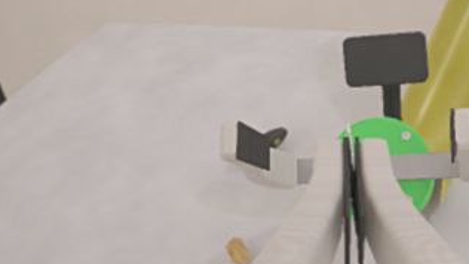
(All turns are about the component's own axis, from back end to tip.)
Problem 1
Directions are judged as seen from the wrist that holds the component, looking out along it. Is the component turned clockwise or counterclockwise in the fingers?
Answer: Counterclockwise
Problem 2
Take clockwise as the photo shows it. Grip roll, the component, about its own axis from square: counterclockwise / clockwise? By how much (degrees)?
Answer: Counterclockwise, 7.0°
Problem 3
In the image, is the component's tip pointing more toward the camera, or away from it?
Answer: Away
